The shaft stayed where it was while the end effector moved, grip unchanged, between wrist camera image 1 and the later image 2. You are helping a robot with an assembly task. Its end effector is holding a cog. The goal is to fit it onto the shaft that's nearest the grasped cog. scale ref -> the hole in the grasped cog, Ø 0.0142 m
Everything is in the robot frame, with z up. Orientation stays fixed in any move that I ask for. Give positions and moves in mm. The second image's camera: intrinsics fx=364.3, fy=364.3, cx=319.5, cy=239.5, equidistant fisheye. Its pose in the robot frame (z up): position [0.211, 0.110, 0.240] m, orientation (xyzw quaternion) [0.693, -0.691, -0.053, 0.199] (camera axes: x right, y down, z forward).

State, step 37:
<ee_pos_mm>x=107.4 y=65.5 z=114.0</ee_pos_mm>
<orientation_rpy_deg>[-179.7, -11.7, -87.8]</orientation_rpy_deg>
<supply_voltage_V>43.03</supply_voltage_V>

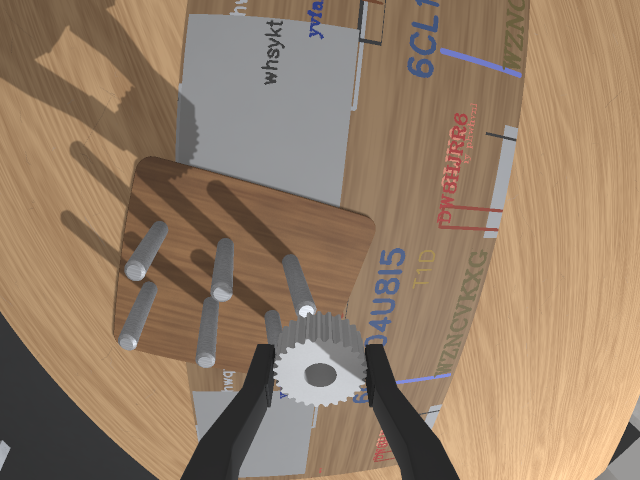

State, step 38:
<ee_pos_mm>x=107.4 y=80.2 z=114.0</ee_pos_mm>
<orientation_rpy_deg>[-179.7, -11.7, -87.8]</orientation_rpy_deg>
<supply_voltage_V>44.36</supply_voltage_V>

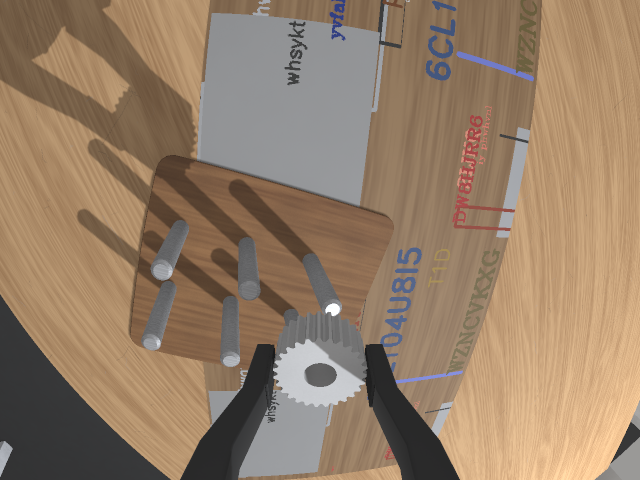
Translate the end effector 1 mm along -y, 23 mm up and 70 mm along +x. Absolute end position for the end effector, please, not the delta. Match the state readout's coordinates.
x=177.4 y=79.2 z=137.0
